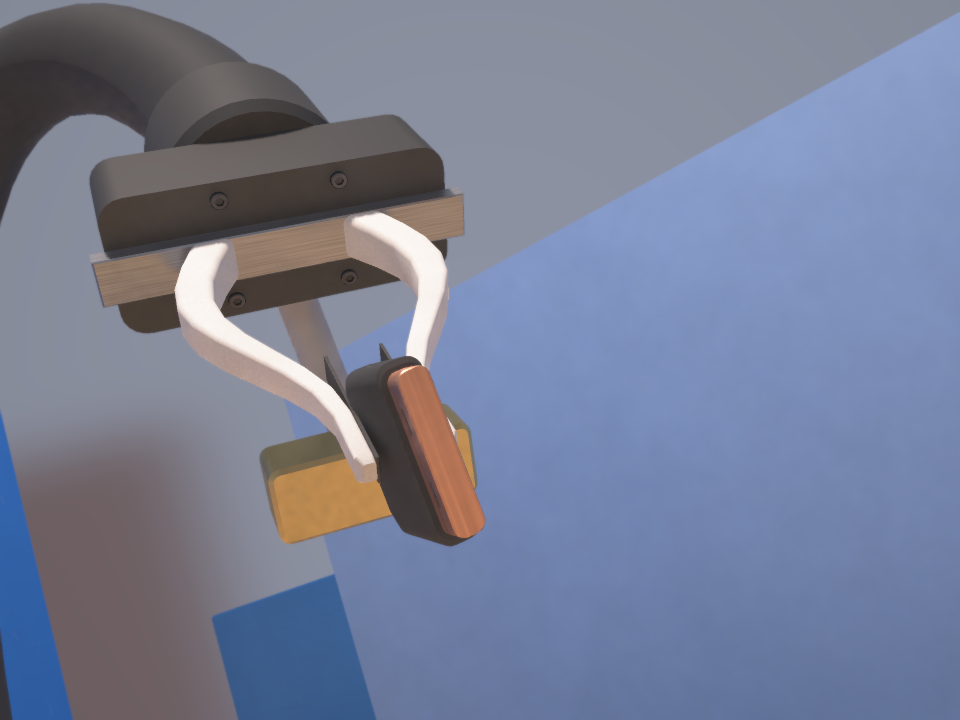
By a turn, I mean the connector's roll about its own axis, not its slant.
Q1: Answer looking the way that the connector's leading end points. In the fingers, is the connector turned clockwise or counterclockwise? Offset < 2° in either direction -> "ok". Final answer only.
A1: Clockwise
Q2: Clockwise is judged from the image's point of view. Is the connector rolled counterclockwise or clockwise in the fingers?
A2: Counterclockwise
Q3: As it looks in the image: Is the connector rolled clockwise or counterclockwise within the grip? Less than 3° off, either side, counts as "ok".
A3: Counterclockwise
